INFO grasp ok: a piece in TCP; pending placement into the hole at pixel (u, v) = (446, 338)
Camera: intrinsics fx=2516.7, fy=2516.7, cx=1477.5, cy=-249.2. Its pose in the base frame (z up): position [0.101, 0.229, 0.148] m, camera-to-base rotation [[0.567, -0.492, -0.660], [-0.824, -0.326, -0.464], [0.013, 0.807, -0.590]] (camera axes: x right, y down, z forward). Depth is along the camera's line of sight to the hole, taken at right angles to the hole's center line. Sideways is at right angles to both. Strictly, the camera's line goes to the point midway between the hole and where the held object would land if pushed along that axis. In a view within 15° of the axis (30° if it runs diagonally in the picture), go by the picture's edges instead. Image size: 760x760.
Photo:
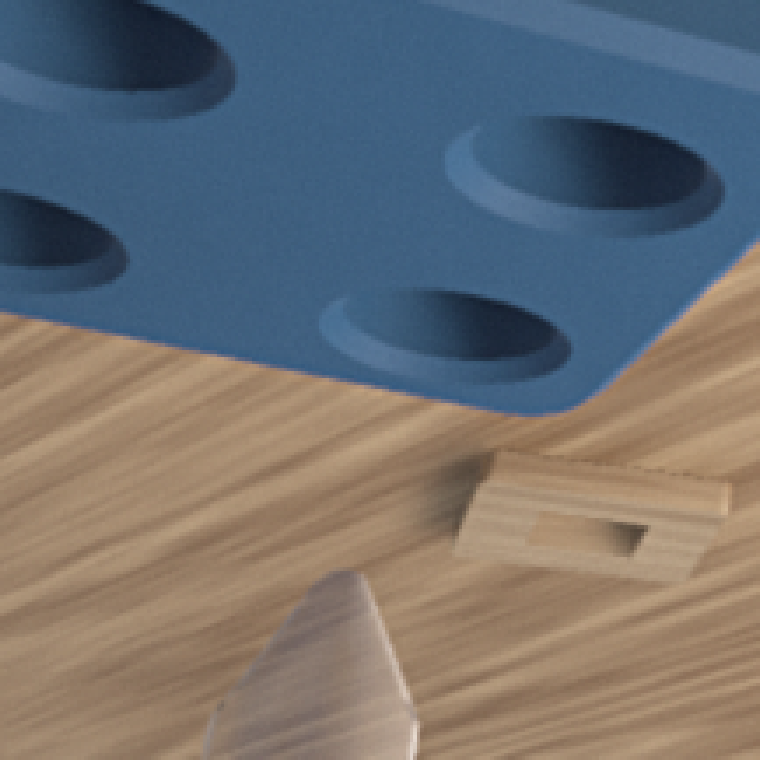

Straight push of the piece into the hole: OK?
No. Tilt the piece's tail end 3.0 deg to the left and 20.3 deg away from the viewer, pivoting on its tip. Move the piece 2.9 mm to the right and 16.5 mm away from the viewer. Then slide it straight in.

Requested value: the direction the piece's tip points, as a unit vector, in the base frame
[-0.35, -0.01, -0.94]

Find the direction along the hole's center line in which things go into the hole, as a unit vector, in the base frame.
[0.00, 0.00, -1.00]

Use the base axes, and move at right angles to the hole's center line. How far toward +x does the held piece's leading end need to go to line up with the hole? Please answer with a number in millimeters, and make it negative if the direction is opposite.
-15.7

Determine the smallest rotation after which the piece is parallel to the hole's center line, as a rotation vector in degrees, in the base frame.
[1, -20, 0]
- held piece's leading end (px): (341, 583)
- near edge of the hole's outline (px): (457, 299)
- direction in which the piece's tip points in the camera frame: [-0.20, -0.58, 0.79]
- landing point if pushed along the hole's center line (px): (426, 245)
